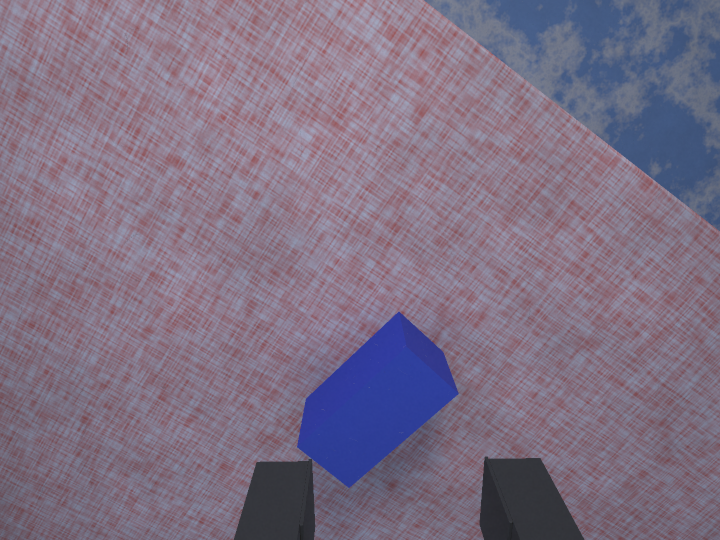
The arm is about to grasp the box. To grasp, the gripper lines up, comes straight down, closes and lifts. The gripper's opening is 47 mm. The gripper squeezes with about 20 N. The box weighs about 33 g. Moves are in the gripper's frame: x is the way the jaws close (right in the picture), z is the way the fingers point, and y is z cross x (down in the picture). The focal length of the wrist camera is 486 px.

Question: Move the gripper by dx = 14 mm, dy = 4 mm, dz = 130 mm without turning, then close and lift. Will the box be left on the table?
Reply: Yes.
